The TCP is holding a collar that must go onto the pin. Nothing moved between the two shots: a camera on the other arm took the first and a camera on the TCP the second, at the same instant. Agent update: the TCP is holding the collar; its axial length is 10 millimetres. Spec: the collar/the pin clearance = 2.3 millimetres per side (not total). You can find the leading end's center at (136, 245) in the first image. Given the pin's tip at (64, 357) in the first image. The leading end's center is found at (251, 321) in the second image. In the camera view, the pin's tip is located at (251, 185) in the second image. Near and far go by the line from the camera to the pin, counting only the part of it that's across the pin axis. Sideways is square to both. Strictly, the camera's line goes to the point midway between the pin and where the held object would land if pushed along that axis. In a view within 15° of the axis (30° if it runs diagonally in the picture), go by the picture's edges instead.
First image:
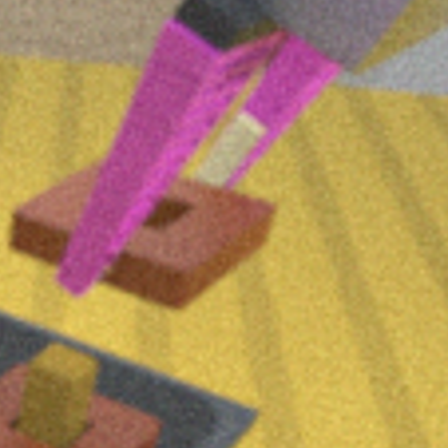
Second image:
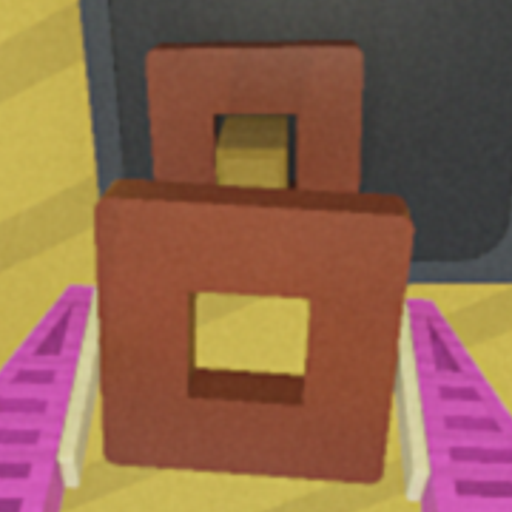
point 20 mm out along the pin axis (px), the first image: (77, 293)
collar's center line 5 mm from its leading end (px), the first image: (140, 227)
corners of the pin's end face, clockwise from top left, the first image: (37, 358), (56, 343), (91, 356), (73, 372)
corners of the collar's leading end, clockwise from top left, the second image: (109, 177), (408, 195), (378, 449), (116, 430)
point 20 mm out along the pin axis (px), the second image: (246, 218)
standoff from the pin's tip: 37.5 mm
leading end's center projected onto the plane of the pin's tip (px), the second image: (260, 240)
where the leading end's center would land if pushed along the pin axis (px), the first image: (107, 371)
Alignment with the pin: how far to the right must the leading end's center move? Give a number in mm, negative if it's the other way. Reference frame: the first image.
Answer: -11.7
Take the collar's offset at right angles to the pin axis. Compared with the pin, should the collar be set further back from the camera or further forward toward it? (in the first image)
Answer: Further back
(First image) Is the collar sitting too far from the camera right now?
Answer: No
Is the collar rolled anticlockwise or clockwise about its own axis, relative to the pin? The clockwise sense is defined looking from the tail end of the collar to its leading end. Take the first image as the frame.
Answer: clockwise
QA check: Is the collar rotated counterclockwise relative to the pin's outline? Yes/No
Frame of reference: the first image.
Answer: No
